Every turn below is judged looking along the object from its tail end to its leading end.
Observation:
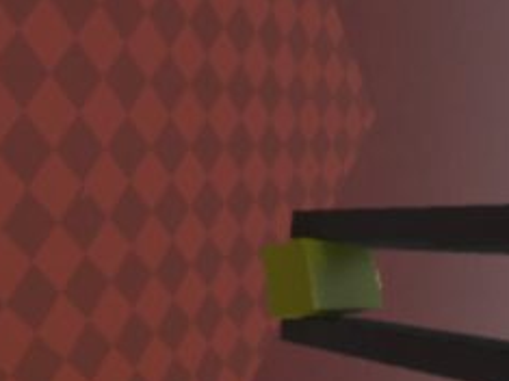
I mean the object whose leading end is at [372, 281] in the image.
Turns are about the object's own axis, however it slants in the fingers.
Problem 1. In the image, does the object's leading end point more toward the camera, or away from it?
away
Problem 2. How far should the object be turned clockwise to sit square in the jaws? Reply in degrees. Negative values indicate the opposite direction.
16
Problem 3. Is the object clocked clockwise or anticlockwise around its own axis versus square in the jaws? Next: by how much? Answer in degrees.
16° anticlockwise
